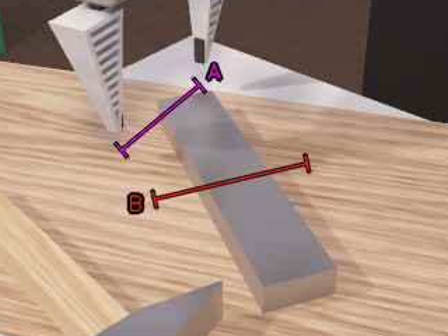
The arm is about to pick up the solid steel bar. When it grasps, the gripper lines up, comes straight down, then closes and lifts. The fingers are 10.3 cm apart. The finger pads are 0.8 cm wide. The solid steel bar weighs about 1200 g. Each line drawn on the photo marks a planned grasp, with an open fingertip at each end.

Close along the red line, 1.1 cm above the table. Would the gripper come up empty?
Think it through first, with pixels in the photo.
Open fingertips: [154, 199] and [307, 163]
Way in: clear.
The fingers overlap it by 0.8 cm from their tips.
Width at the pads: 4.1 cm
Once gripped, the pads press on it head-on.
Weight: about 1200 g
Center of mass: [232, 182], 0.1 cm horizontally from the middle of where it's gripped
The pads can hold that.
Answer: No.
